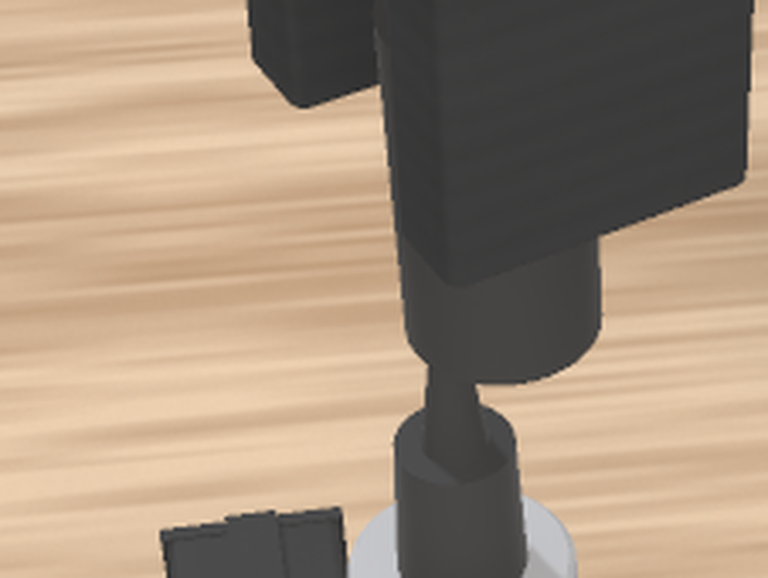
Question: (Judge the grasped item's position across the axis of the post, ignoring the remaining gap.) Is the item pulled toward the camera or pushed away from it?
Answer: pushed

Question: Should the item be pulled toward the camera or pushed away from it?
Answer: pulled

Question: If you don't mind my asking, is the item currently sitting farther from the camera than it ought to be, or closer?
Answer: farther

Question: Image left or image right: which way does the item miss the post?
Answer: Image right

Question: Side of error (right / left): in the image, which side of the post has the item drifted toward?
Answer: Right

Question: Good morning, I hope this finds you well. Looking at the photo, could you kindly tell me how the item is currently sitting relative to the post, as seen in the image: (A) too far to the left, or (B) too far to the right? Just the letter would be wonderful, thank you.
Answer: B
